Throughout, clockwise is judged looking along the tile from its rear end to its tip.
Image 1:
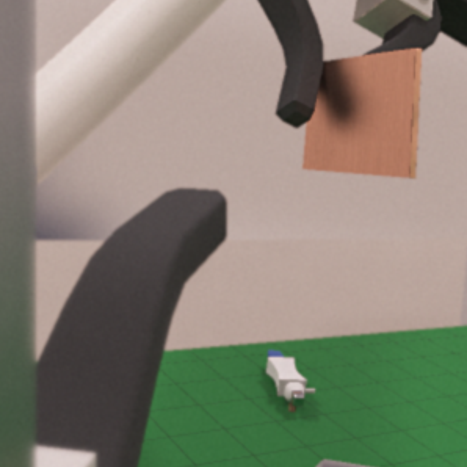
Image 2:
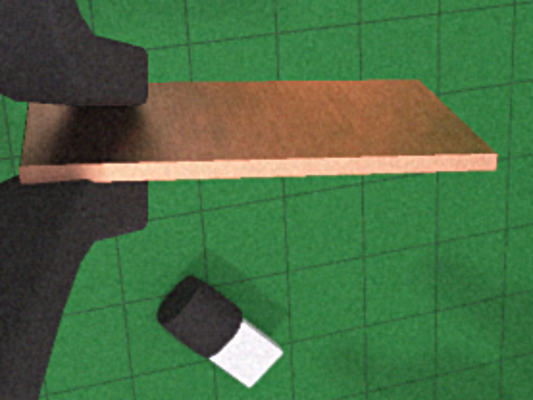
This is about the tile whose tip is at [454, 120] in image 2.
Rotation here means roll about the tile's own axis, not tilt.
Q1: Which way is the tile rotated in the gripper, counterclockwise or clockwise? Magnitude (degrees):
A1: Clockwise, 20 deg
